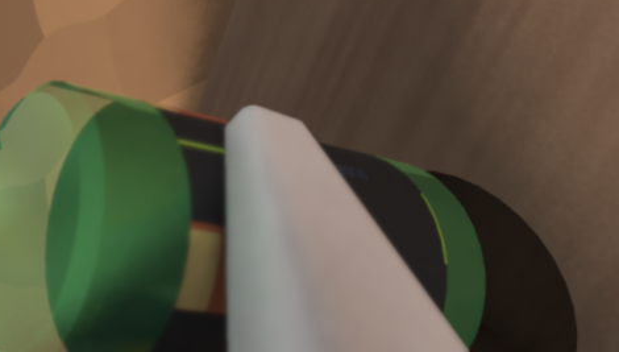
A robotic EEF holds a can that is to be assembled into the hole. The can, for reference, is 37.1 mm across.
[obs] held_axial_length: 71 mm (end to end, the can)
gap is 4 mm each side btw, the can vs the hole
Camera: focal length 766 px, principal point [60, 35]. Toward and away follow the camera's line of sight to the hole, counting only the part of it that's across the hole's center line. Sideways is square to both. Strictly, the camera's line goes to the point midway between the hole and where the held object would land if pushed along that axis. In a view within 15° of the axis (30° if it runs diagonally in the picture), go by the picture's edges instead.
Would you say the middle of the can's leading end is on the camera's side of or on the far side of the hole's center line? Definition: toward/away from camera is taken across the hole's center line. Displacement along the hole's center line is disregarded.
Camera's side

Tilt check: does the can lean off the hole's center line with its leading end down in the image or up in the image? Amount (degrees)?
Down, 19°

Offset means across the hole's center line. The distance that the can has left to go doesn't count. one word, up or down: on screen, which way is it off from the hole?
up

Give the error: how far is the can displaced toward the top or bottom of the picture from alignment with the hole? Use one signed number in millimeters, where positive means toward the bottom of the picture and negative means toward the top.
-6.3 mm

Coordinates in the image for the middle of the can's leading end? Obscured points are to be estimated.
[389, 272]

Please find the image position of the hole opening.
[441, 292]

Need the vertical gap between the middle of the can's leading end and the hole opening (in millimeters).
16.6 mm

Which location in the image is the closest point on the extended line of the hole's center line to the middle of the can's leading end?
[385, 318]

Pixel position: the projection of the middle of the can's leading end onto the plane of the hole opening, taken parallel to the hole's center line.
[444, 248]

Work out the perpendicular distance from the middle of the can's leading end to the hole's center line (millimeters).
8.6 mm
